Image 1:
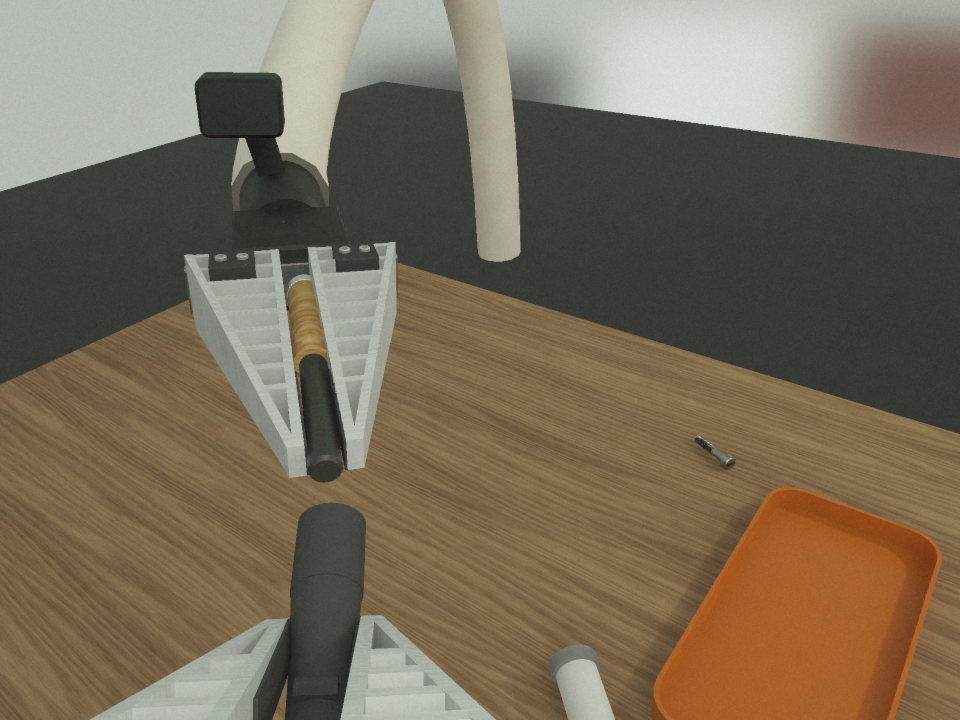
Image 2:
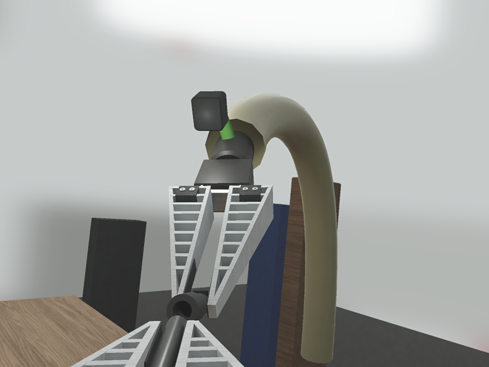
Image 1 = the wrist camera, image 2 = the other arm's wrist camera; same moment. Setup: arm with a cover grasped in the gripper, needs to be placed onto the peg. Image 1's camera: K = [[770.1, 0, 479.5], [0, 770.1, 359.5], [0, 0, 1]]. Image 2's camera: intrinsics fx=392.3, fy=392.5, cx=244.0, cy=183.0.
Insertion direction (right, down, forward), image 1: [-0.24, -0.48, 0.84]
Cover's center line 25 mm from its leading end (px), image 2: [192, 306]
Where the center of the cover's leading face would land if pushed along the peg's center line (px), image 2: [177, 325]
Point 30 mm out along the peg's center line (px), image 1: [334, 546]
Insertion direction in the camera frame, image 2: [0.05, -0.03, -1.00]
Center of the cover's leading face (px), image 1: [332, 523]
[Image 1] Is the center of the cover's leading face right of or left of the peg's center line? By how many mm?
0.0 mm
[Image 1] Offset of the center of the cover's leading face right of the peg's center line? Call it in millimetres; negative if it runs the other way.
0.0
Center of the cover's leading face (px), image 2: [182, 310]
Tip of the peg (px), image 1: [325, 471]
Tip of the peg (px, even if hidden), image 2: [177, 325]
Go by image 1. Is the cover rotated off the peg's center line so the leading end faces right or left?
Right
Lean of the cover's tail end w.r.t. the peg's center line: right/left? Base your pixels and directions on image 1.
Left
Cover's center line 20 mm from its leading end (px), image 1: [326, 594]
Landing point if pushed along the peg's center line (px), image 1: [326, 470]
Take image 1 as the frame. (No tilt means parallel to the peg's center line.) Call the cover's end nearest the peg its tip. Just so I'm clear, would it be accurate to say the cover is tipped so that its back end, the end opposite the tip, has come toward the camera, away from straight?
No
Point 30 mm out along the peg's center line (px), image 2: [183, 306]
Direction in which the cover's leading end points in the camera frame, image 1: [-0.08, -0.65, 0.76]
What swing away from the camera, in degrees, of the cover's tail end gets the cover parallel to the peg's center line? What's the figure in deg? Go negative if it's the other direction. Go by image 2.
-8
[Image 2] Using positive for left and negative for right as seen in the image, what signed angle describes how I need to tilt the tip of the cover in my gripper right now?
-12°
